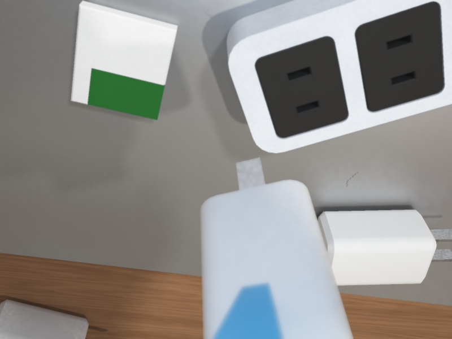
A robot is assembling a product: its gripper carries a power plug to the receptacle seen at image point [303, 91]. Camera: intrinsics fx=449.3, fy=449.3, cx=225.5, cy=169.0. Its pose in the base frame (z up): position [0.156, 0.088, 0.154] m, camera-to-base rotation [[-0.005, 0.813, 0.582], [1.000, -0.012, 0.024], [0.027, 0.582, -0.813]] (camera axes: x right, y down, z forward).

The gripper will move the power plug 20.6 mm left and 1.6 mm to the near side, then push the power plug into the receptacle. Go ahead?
Not yet. That move goes the wrong way. Tilt the power plug's rear end 4 degrees to the near side, pivoting on its leading end. Turn it 5 degrees counterclockwise, as seen from its rear end. Shift the power plug 20.6 mm right and 1.6 mm to the near side. Then slide it straight in.
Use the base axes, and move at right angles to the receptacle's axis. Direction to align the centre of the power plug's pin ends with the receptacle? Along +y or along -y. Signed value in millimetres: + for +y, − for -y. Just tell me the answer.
+19.3
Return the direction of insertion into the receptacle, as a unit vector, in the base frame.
[0.00, 0.00, -1.00]
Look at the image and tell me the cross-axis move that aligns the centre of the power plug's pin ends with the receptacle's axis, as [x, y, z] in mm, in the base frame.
[-7.3, 19.3, 0.0]
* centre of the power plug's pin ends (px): [253, 179]
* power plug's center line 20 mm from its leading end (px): [262, 234]
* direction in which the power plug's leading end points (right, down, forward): [-0.06, -0.63, 0.77]
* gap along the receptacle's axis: 38.3 mm
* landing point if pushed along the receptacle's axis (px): [244, 111]
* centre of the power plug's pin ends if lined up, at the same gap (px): [328, 156]
